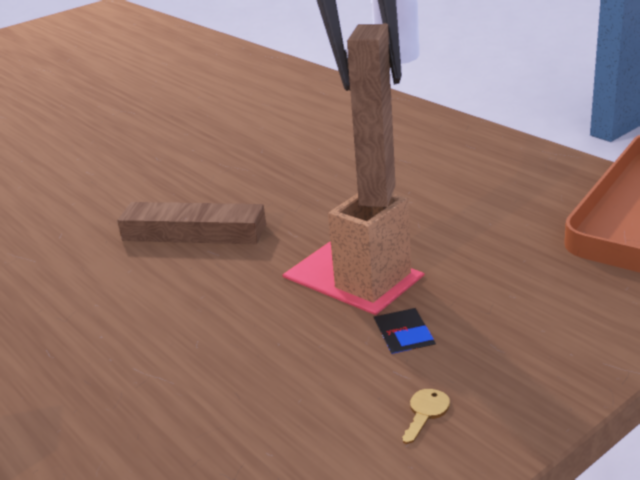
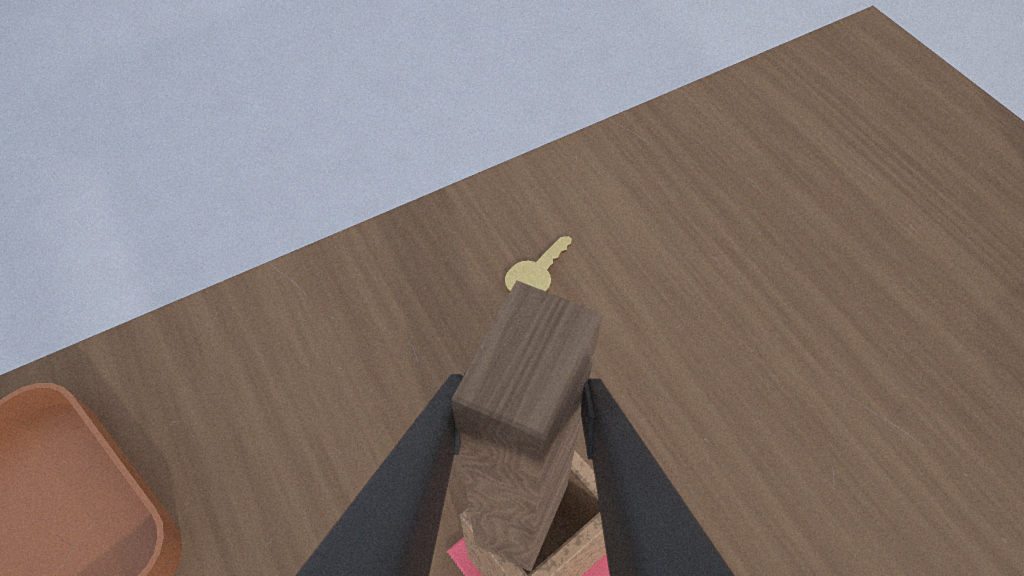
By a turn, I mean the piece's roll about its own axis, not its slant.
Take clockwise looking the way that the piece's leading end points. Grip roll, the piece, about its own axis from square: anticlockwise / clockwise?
clockwise
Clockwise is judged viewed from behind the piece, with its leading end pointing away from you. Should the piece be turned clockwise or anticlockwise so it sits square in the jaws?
anticlockwise
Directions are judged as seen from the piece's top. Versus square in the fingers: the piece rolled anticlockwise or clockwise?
clockwise
